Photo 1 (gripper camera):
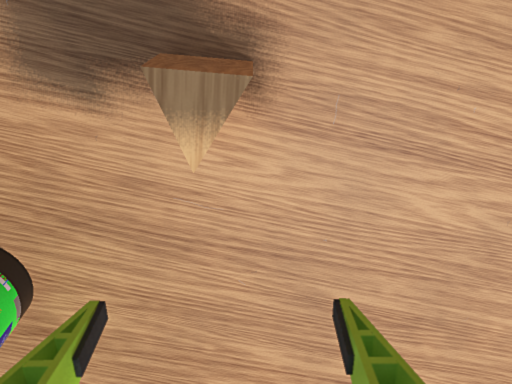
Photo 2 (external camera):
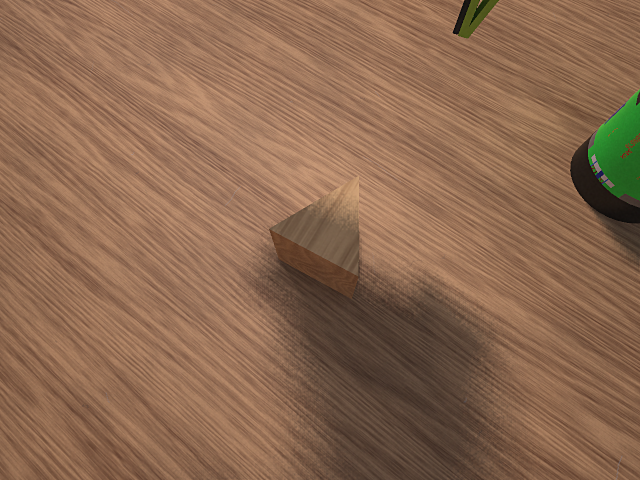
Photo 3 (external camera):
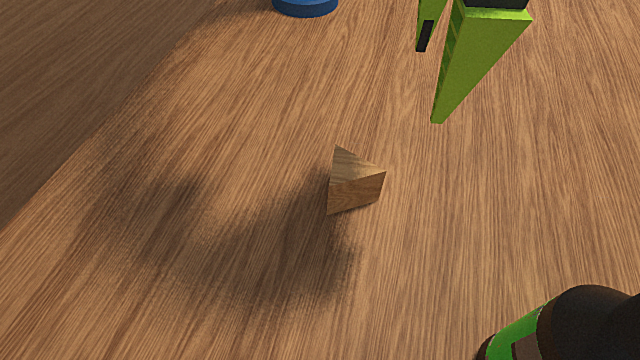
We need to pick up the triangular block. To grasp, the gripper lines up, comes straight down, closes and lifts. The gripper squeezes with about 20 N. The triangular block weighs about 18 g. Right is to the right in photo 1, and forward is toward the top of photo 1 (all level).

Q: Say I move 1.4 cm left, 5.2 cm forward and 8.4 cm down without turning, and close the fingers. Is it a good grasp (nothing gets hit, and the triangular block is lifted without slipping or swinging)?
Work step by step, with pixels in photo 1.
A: Open fingertips: (117, 67) and (272, 65)
Their height above the table: 2.1 cm
Way in: clear.
The fingers overlap it by 1.7 cm from their tips.
Width at the pads: 3.9 cm
Once gripped, the pads press on it head-on.
Weight: about 18 g
Center of mass: (201, 96), 1.3 cm horizontally from the middle of where it's gripped
The pads can hold that.
Answer: Yes.

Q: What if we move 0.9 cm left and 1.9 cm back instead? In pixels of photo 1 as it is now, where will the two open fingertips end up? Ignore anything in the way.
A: (85, 362) and (297, 360)

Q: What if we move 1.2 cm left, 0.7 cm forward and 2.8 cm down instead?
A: (91, 236) and (282, 234)

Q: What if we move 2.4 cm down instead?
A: (129, 260) and (320, 258)

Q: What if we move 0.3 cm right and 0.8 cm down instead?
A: (127, 290) and (339, 288)

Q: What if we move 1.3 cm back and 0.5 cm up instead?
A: (108, 359) and (331, 357)
